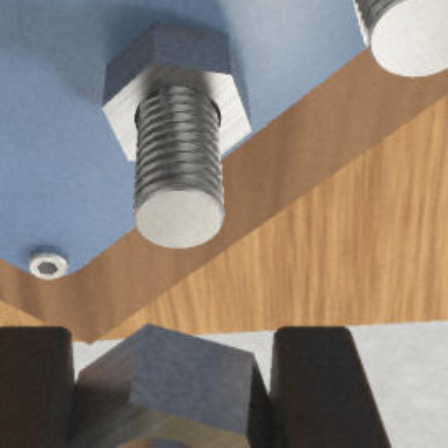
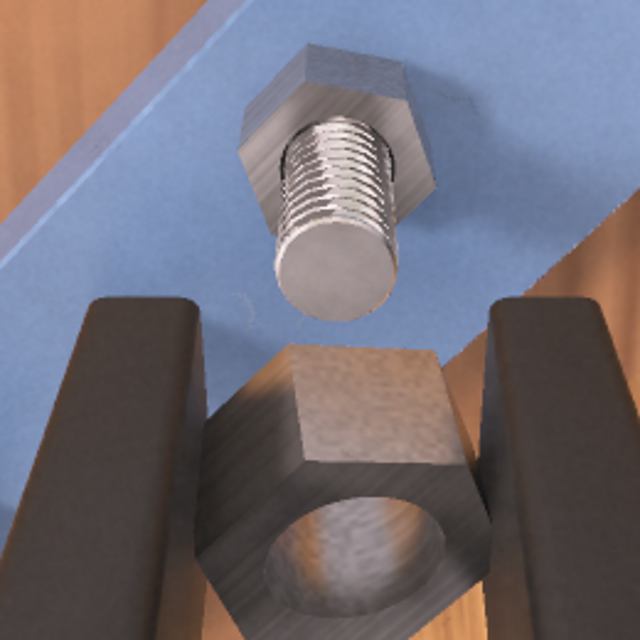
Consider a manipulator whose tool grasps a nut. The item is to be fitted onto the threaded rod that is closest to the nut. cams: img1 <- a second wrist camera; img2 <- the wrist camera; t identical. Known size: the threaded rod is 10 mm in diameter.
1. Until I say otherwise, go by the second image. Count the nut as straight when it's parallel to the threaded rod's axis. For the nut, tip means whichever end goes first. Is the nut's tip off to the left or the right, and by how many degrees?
The left, 8.9°
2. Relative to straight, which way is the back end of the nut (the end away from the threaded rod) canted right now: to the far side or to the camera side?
Far side
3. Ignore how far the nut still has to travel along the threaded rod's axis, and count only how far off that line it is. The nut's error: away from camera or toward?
Toward the camera.
